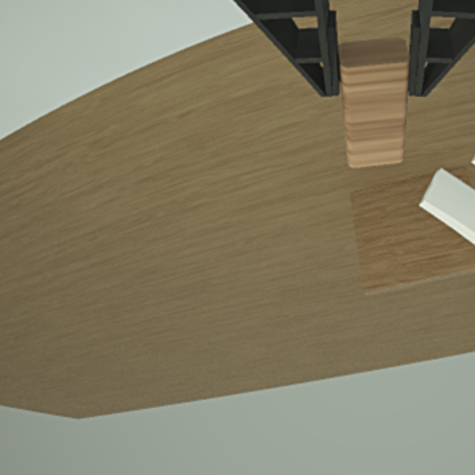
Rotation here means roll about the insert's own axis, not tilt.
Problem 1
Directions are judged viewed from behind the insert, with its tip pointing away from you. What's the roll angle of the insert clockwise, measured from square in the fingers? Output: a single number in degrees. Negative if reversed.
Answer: -8
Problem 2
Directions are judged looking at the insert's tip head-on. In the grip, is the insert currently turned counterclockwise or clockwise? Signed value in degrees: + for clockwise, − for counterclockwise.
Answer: 8
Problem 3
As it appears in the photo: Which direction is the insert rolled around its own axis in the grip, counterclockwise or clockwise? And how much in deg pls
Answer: Counterclockwise, 8 deg
